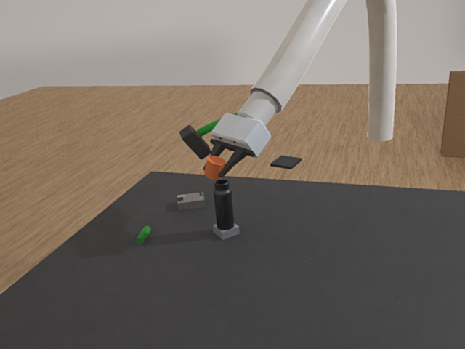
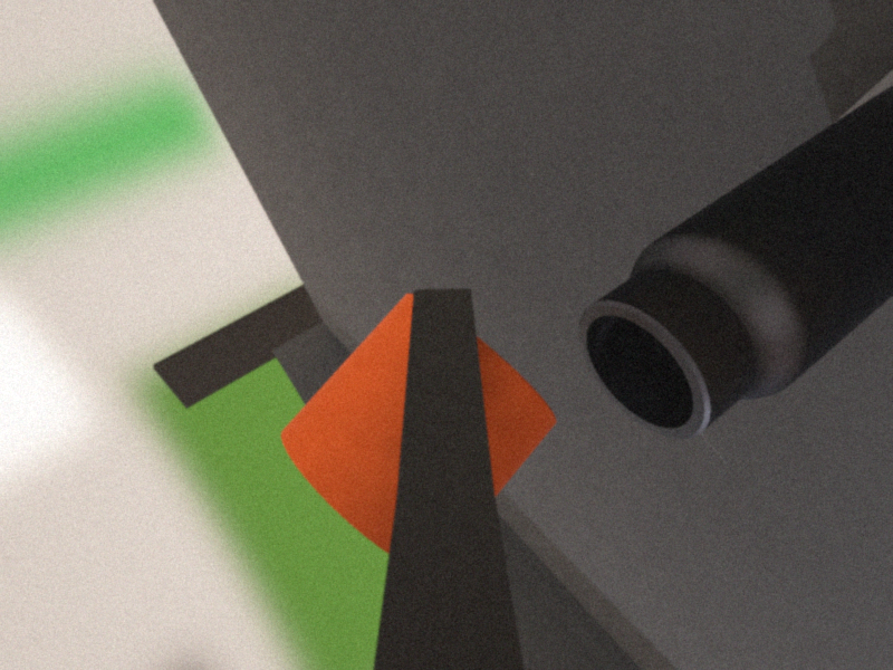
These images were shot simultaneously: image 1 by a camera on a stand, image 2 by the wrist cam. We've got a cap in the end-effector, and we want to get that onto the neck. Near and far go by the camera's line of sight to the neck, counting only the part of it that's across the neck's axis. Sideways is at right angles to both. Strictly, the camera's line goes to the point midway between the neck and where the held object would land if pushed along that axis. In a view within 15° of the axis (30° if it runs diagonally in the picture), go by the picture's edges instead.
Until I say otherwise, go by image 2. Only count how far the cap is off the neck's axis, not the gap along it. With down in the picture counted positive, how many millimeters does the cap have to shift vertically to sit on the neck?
15 mm
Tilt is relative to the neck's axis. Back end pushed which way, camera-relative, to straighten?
Toward the camera.
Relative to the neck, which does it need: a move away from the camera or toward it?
toward
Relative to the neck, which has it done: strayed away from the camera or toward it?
away
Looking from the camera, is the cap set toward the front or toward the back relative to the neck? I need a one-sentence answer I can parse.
It is set toward the back.
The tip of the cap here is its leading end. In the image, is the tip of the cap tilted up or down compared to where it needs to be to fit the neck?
up
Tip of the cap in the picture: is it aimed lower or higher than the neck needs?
higher
